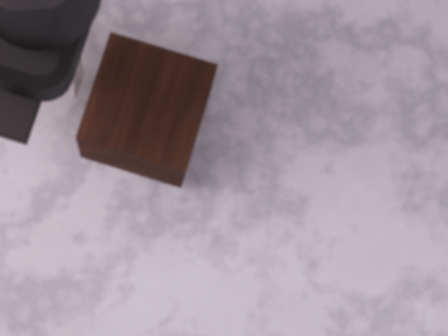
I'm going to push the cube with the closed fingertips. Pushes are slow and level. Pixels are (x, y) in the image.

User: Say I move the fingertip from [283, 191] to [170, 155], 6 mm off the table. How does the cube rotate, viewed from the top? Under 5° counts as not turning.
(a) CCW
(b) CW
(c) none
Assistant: b
